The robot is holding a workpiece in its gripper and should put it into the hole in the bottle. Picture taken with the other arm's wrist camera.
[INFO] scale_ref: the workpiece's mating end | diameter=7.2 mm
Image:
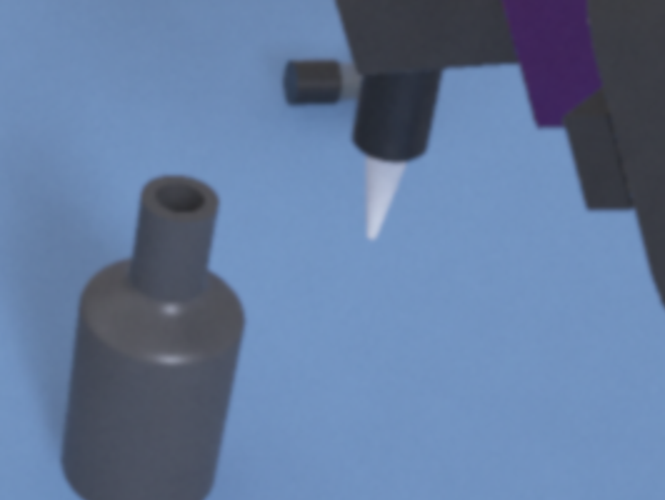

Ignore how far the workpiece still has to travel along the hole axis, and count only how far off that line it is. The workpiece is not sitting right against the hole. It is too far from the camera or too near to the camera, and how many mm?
Too near to the camera, by 2.5 mm.

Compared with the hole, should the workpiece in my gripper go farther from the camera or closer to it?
It should go farther from the camera.

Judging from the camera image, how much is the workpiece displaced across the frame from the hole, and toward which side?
32.2 mm toward the right

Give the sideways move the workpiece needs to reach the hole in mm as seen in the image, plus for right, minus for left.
-32.2 mm

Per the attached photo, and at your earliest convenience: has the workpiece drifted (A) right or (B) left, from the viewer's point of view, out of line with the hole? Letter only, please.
A

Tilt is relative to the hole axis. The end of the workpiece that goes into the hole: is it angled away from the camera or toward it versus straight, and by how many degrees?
Toward the camera, 6.2°

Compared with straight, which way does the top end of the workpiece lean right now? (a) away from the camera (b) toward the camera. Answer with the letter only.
a

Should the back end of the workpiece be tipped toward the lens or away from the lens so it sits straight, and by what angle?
Toward the lens, 6.2°

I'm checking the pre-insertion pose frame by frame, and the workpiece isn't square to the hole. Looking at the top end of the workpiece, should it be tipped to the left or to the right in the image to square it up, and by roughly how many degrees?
To the right, about 2.3°

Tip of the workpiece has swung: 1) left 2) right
2
